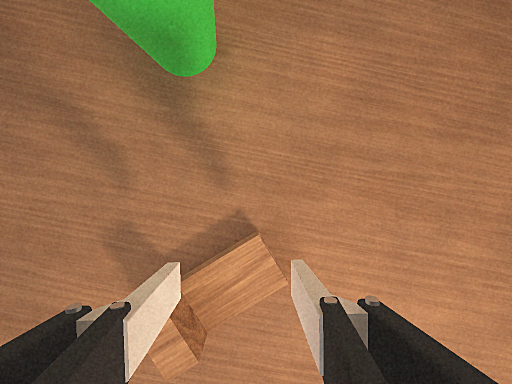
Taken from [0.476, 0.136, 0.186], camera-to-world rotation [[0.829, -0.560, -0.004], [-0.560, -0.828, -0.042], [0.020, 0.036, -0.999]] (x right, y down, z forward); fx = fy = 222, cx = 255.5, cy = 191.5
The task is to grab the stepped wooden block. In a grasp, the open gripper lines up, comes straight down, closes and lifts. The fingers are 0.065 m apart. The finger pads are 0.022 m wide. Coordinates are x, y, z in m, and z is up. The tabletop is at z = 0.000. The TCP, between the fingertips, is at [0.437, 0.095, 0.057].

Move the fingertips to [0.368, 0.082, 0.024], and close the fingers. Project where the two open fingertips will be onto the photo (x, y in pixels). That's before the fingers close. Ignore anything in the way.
[127, 328] and [216, 325]

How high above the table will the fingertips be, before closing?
0.024 m

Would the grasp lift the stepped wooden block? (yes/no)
yes

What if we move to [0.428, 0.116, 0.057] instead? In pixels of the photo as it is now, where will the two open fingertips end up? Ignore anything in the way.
[147, 259] and [258, 256]

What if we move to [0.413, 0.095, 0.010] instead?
[173, 272] and [255, 270]
